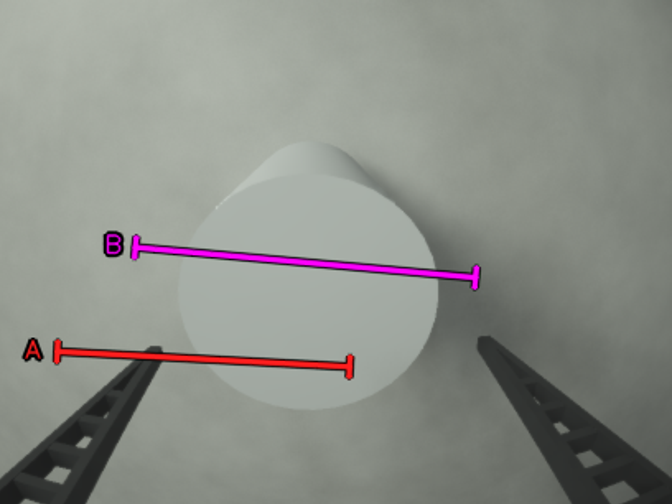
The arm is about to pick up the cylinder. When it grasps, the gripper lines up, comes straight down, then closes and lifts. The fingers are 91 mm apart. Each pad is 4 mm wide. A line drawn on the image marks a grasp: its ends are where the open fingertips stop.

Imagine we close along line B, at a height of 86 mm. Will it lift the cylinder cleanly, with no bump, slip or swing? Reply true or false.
true
